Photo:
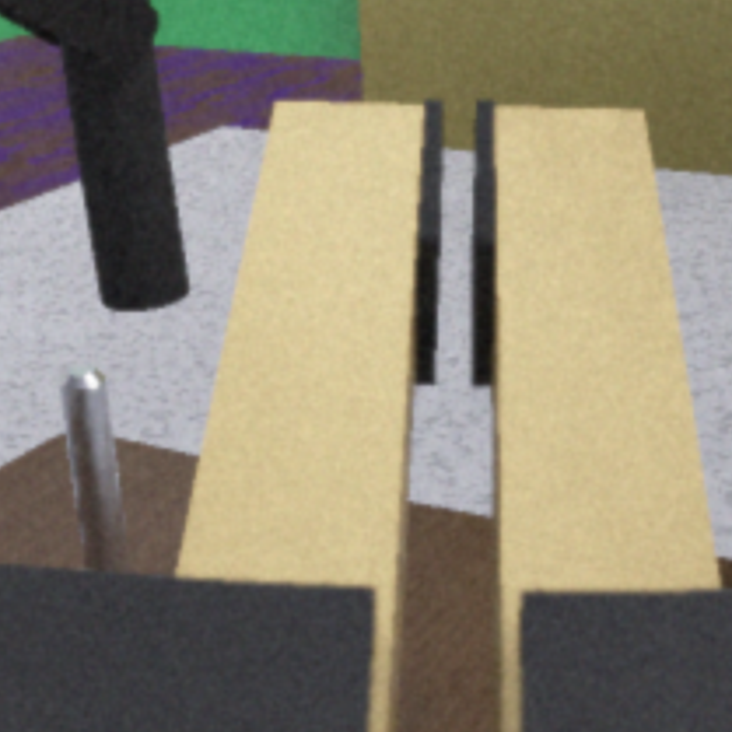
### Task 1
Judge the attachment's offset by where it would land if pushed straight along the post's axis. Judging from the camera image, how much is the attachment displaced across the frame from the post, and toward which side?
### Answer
10 mm toward the right
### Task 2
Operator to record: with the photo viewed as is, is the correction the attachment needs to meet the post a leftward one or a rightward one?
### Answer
Leftward
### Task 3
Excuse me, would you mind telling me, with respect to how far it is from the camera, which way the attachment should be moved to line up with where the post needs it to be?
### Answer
Nearer the camera
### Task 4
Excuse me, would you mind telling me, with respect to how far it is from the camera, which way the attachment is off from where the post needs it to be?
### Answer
Too far from the camera
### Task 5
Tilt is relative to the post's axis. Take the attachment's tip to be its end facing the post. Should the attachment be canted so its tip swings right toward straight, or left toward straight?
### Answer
Left
